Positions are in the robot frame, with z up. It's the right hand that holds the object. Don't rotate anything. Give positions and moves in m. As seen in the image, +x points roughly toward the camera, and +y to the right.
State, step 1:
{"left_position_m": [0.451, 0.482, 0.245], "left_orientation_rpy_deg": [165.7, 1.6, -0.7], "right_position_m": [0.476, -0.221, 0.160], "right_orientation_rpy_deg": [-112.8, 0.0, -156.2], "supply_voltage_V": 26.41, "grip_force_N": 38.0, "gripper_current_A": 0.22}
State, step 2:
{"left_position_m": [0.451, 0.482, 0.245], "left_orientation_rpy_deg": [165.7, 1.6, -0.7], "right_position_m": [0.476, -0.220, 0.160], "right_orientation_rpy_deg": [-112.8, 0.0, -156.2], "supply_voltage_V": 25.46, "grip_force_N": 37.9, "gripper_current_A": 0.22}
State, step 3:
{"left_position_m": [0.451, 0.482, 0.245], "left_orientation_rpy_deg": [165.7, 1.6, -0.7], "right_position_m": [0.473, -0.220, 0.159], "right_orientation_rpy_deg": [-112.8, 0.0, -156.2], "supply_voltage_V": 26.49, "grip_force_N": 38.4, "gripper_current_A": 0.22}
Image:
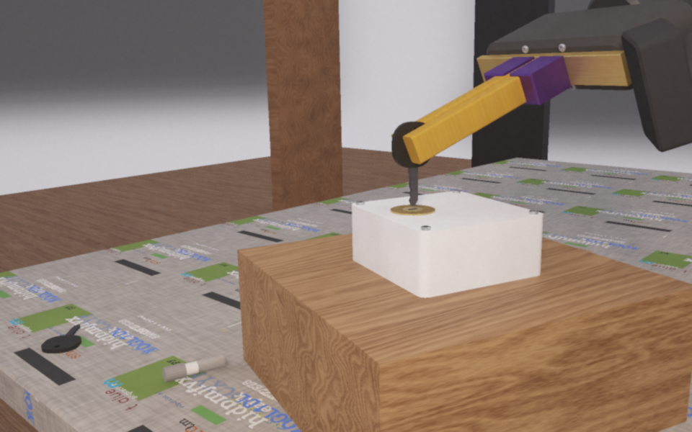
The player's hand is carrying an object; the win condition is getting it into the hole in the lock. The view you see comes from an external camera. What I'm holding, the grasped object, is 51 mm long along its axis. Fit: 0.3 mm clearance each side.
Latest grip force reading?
38.4 N

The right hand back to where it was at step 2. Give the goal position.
[0.476, -0.220, 0.160]

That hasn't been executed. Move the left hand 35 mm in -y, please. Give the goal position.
[0.451, 0.447, 0.245]
